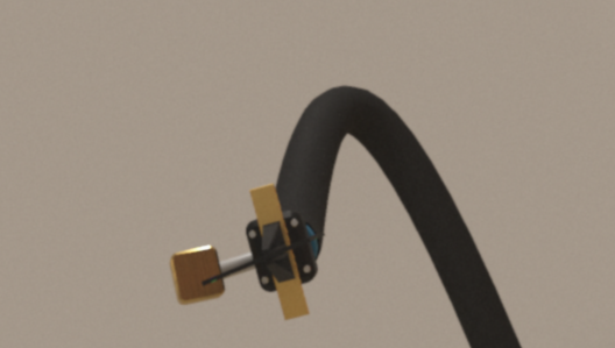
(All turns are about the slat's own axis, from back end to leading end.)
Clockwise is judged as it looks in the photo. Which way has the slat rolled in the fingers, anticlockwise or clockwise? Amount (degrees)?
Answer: 7.4° anticlockwise
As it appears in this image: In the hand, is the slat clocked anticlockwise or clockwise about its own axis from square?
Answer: anticlockwise
